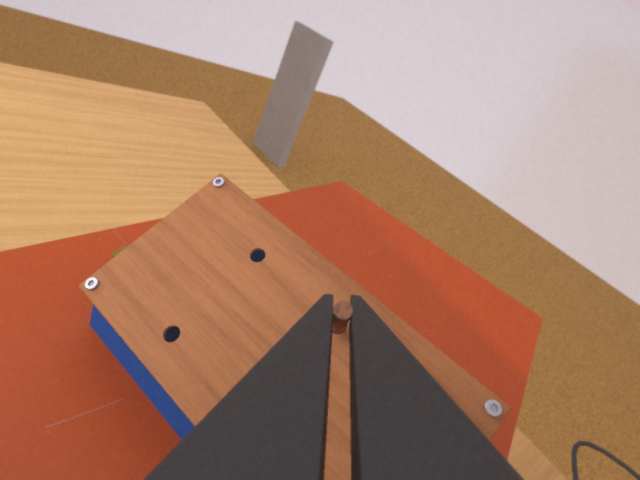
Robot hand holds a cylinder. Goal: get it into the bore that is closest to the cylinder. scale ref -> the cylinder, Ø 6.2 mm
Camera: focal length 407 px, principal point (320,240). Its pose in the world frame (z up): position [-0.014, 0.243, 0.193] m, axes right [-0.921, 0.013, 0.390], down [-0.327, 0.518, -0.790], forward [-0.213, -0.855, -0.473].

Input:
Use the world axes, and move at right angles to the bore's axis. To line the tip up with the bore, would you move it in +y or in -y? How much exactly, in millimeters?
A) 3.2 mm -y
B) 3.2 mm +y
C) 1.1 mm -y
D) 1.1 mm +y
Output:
C
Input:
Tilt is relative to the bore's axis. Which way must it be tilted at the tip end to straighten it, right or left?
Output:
right
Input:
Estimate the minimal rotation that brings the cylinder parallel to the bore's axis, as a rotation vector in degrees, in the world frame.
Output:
[10, 1, -6]
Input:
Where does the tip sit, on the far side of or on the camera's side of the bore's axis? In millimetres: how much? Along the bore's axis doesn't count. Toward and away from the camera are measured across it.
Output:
Camera's side, 1.2 mm
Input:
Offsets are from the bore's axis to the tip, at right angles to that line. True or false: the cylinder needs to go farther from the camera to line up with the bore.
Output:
True
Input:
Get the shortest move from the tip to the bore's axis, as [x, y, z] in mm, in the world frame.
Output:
[0.5, -1.1, 0.4]
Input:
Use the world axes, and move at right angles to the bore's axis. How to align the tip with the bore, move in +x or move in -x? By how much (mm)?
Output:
+x, 0.5 mm
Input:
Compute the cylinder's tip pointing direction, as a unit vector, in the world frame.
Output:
[-0.32, -0.65, -0.69]
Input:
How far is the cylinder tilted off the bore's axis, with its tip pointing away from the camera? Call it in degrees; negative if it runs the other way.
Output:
+11
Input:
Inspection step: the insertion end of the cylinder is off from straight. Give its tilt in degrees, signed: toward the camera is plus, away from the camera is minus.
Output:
-11°
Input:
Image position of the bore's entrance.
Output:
(338,325)
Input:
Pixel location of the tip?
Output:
(338,326)
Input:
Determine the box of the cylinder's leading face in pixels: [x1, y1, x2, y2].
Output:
[331, 319, 345, 333]
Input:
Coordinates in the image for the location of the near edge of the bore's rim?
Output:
(338,334)
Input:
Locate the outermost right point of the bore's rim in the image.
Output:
(346,325)
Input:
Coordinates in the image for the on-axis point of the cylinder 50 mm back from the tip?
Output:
(343,310)
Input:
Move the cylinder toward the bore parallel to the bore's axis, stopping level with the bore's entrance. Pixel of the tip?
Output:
(338,328)
